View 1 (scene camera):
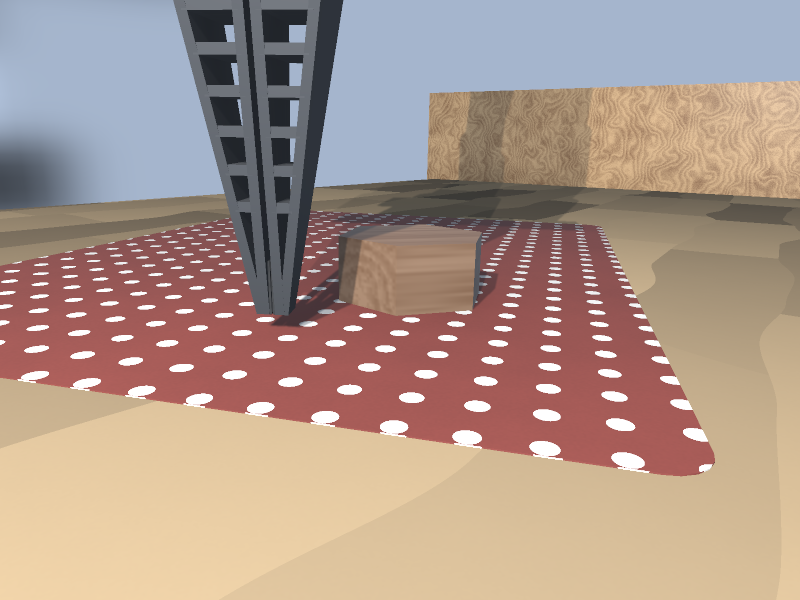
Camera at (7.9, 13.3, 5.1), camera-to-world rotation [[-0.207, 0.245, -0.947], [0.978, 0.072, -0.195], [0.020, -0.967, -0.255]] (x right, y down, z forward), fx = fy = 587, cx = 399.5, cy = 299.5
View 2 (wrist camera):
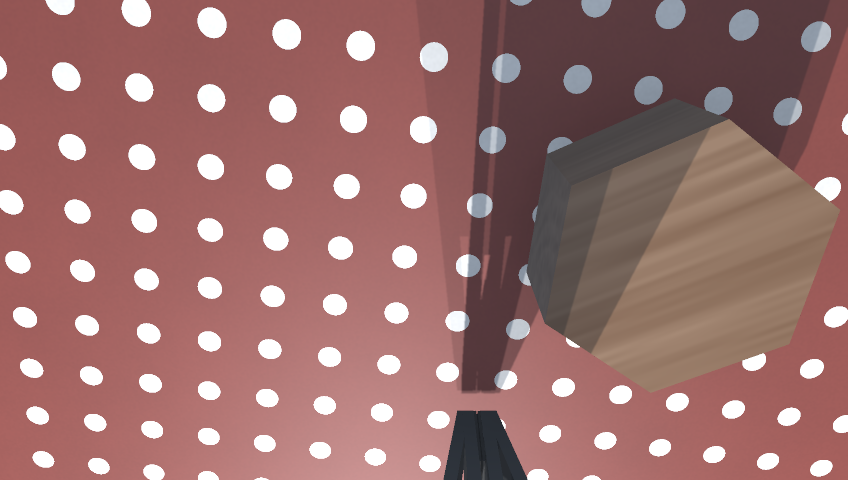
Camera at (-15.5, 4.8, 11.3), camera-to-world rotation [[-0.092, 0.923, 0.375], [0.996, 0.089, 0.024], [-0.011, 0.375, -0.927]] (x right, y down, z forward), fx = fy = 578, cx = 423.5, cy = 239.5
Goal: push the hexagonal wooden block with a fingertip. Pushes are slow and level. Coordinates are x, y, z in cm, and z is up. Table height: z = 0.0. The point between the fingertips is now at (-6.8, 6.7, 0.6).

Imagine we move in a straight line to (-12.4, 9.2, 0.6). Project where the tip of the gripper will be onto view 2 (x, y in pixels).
(641, 200)

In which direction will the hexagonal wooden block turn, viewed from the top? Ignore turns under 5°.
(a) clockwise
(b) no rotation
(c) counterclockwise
a
